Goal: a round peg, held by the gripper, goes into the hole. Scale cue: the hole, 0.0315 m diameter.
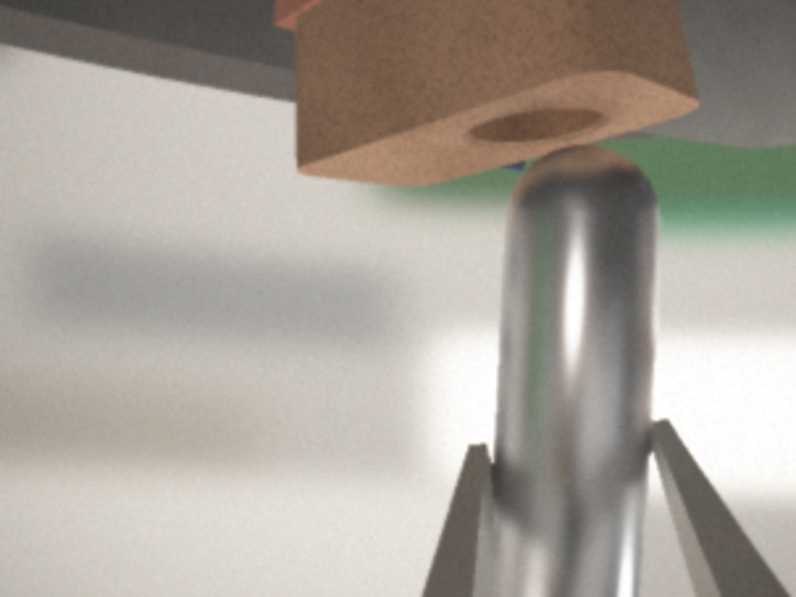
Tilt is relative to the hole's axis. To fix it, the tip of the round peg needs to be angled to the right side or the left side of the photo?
It needs to be angled to the left side.
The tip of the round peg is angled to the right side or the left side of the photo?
It is angled to the right side.
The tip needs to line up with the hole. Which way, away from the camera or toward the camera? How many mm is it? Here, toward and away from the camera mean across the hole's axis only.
Hard to tell from this view: somewhere between 14 mm away and 25 mm away. A closer look or another angle would help.
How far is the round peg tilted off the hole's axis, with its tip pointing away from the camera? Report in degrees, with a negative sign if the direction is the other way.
0
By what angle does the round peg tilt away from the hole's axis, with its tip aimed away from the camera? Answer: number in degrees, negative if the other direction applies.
0
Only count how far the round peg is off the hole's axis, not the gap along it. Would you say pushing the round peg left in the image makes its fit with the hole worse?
No
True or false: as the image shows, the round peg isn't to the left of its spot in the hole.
True
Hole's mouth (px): (536, 130)
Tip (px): (586, 147)
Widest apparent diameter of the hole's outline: 134 px
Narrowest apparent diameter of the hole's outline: 32 px
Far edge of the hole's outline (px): (540, 144)
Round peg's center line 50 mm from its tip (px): (575, 392)
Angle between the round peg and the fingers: 67 deg
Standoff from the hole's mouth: 9 mm
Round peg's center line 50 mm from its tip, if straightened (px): (621, 389)
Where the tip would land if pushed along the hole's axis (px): (579, 105)
